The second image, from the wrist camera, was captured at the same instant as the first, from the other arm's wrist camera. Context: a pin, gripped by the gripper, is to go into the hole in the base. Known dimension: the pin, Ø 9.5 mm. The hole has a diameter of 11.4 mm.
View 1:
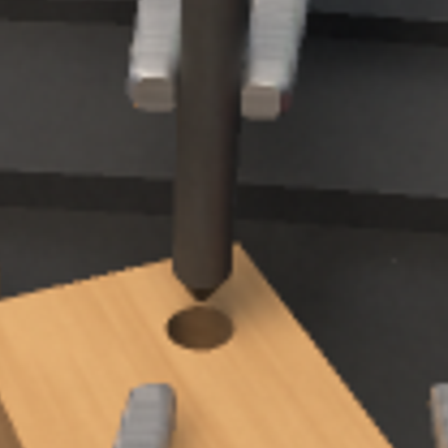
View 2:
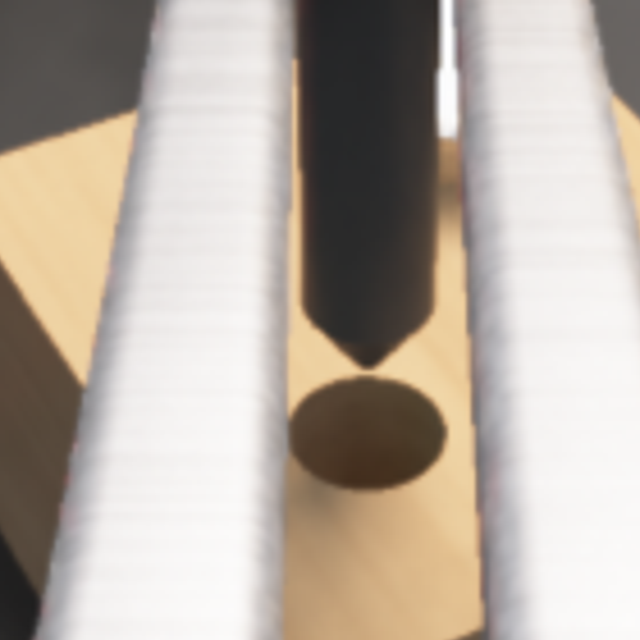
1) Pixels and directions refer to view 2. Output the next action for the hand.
It's lined up and straight, so guide it straight in.
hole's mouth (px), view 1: (200, 328)
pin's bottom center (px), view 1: (201, 297)
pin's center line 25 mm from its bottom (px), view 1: (206, 169)
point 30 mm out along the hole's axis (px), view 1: (206, 177)
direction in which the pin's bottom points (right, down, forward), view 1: [-0.07, 0.75, 0.66]
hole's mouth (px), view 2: (367, 432)
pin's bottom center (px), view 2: (367, 359)
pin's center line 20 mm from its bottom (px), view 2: (369, 136)
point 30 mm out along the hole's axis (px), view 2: (369, 100)
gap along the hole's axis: 6.7 mm
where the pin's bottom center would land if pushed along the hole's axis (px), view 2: (367, 428)
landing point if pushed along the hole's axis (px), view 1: (200, 329)
